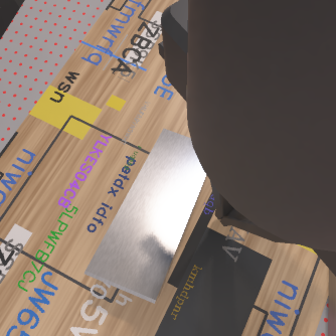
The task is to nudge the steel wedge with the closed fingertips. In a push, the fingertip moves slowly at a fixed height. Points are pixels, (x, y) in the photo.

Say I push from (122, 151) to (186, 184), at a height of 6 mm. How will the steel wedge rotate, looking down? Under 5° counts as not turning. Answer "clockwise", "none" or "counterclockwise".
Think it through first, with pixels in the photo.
In the photo, it goes mostly right.
The center of mass is at (151, 225).
The push's line passes above the center of mass.
Pushing right, above the center of mass, turns it clockwise.
Answer: clockwise
